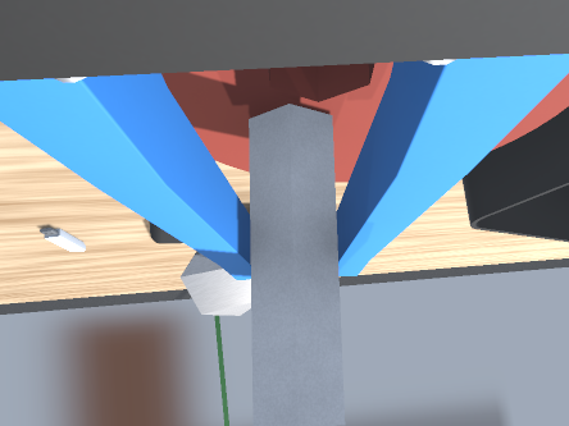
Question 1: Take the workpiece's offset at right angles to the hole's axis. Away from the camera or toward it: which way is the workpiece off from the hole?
away

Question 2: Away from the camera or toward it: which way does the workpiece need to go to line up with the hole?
toward

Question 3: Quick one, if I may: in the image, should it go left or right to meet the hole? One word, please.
right

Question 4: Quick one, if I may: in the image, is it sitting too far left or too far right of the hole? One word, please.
left

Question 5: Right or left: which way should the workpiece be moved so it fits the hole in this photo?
right

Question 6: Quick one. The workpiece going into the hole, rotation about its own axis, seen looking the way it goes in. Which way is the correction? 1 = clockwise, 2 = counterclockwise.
1

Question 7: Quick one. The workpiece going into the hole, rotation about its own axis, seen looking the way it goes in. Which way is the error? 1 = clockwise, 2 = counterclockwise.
2

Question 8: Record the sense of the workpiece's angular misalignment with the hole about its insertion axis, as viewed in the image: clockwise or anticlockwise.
anticlockwise
